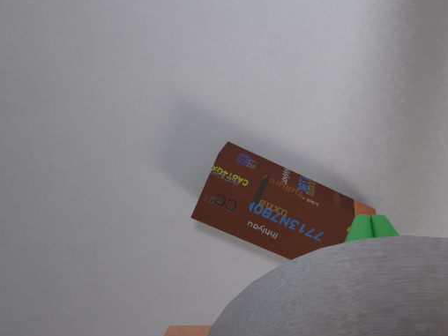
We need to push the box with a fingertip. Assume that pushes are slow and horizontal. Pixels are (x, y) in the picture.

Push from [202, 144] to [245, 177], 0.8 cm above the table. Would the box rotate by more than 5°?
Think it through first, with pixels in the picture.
In the picture, it goes mostly right.
The center of mass is at [286, 213]. Projected to the push's height, it's at [287, 209].
The push's line passes through the center of mass.
Pushing right, through the center of mass, slides it with almost no turn.
Answer: No.
